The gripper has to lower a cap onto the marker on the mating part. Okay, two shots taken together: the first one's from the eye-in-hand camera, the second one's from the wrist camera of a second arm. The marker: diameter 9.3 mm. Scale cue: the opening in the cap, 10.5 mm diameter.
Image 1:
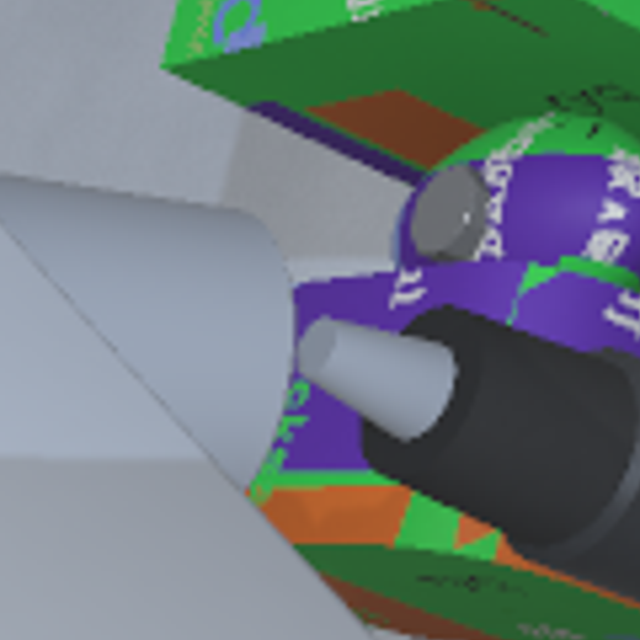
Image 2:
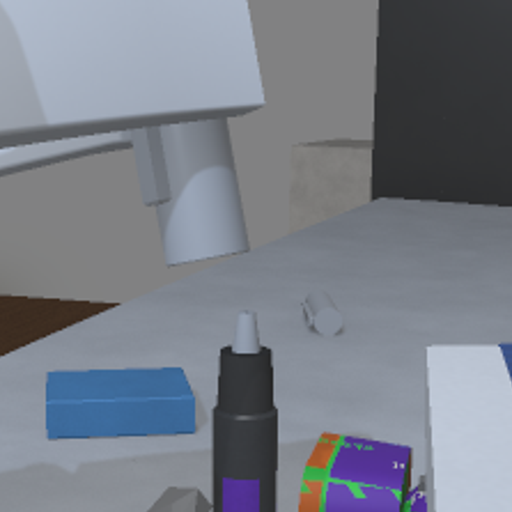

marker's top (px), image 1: x=315, y=347
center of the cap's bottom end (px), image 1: x=215, y=368
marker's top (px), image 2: x=246, y=312
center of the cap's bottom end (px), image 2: x=208, y=259
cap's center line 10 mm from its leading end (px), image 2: x=196, y=195
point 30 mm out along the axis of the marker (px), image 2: x=251, y=123
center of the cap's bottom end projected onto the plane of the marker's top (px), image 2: x=207, y=319
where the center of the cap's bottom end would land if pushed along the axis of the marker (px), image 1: x=387, y=439
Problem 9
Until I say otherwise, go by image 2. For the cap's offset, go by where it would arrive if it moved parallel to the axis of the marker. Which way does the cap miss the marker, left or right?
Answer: left
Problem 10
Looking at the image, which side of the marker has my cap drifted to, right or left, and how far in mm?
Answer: Left, 6.1 mm
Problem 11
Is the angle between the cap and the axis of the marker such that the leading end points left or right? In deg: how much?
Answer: 11 deg right
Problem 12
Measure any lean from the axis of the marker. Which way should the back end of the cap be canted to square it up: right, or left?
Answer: It should be canted right.
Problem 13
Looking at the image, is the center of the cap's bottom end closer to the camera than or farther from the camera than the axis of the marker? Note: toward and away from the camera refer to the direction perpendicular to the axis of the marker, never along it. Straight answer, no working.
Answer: closer
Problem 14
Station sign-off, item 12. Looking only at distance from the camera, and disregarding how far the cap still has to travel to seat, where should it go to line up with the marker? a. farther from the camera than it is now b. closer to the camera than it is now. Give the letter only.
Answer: a
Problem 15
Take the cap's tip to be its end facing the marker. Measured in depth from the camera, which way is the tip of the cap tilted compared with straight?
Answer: Toward the camera
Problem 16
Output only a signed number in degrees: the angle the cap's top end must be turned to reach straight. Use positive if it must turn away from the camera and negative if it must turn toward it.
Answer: -9
